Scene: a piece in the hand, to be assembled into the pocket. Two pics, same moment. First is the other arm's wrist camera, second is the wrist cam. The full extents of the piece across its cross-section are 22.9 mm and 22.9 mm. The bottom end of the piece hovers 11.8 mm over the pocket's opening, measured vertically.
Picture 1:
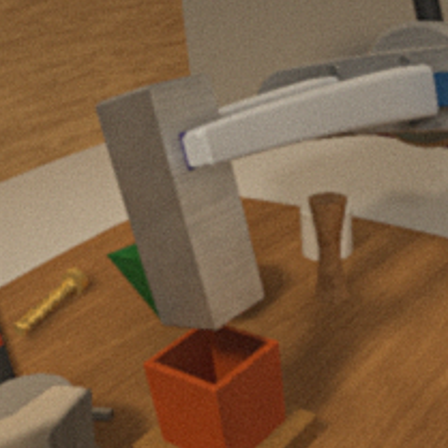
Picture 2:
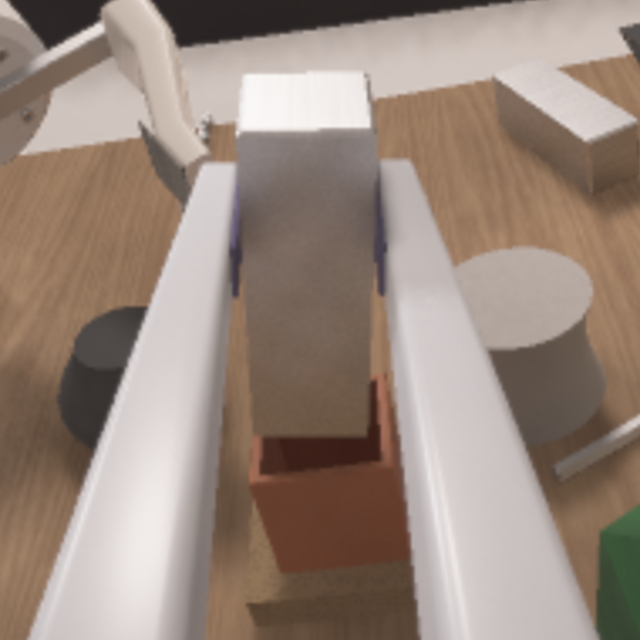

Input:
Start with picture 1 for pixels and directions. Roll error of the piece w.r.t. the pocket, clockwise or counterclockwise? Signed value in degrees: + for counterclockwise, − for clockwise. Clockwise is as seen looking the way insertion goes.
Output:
+1
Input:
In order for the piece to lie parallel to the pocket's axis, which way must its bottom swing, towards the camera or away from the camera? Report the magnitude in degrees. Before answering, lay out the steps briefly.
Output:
If it were straight, the piece would be seen about 61° from end-on
It's seen about 70° from end-on
Its top leans 70 - 61 = 9° away from the camera, so its bottom points towards the camera
Answer: away, 9°
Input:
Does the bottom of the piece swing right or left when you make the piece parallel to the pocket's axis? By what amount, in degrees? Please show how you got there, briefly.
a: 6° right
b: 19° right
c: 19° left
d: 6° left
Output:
Bottom at (213, 313)
50 mm back along its center line: (170, 156)
If it were straight, that would be at (190, 156)
The difference has a component of 20.4 px left
At about 3.68 px/mm, that's 20.4 / 3.68 = 5.5 mm
Its top leans asin(5.5 / 50) = 6° that way, so its bottom points right
Answer: d
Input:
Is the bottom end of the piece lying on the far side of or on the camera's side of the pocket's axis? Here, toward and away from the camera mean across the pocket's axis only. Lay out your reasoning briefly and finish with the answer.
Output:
Picture 1: bottom at (213, 313), pocket at (210, 351)
Picture 2: bottom at (309, 400), pocket at (320, 426)
Let g be the gap along the axis, d the offset away from picture 1's camera, and s the offset to the right in picture 1
s ≈ 2.9 mm
In picture 1 it looks 11.5 mm out along the axis: 0.85 g + 0.53 d = 11.5
In picture 2 it looks 5.8 mm out along the axis: 0.72 g - 0.56 d - 0.4 s = 5.8
Solving: g = 11.8 mm, d = 2.8 mm
Answer: far side
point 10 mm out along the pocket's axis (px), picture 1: (205, 324)
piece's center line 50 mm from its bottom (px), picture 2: (307, 203)
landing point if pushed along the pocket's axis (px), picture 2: (320, 438)
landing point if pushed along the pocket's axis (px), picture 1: (218, 345)
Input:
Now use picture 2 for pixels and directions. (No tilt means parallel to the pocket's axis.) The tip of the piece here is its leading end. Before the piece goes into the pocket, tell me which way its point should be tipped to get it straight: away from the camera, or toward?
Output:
Toward
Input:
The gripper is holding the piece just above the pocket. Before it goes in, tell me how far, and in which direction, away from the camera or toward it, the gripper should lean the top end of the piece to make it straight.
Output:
3 degrees, away from the camera
